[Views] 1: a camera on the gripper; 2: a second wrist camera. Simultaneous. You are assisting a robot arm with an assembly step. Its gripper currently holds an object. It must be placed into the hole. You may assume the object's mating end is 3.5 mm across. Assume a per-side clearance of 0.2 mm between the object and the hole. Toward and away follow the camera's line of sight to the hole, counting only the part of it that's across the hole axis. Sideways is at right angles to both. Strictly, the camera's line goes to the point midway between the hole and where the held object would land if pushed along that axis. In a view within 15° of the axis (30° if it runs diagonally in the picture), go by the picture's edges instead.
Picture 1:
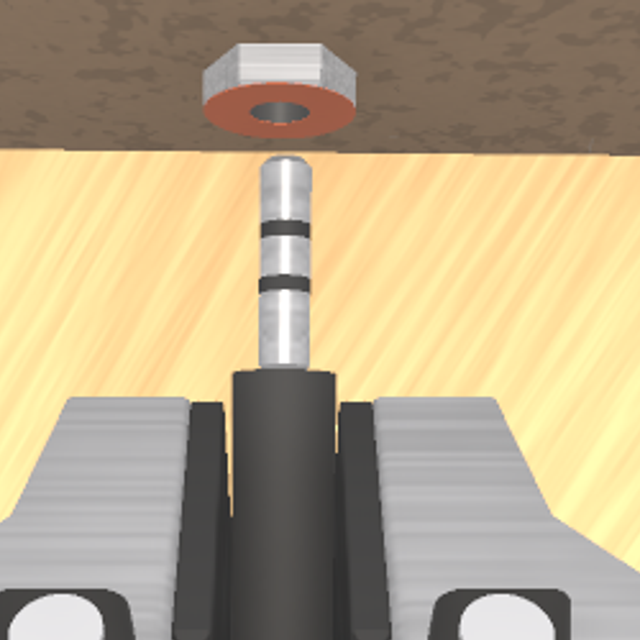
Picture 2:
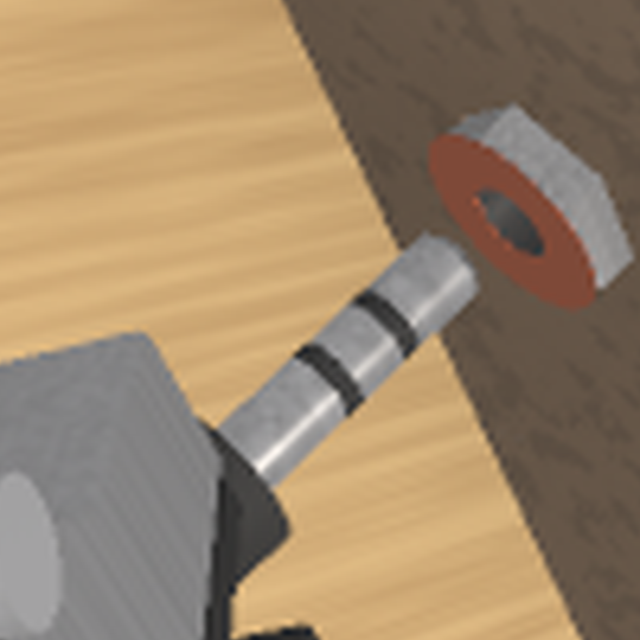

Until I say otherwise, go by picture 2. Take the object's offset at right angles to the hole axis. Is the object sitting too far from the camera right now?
Yes
